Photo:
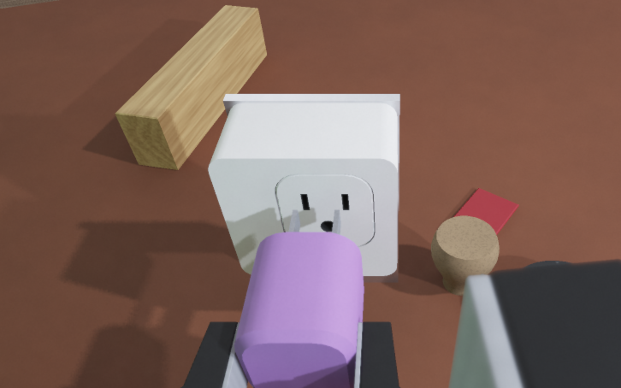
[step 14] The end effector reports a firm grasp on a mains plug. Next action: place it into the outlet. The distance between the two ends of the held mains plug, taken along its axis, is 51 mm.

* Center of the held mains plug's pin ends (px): x=319, y=227
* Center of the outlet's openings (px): x=326, y=213
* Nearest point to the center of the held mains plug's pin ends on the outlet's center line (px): x=325, y=225
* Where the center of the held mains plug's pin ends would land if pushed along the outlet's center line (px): x=320, y=215
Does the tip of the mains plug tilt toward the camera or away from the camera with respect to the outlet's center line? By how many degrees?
0°
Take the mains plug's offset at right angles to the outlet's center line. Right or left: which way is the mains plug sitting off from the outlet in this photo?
left
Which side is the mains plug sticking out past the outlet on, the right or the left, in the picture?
left
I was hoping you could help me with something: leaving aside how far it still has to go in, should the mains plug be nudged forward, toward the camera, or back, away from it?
forward
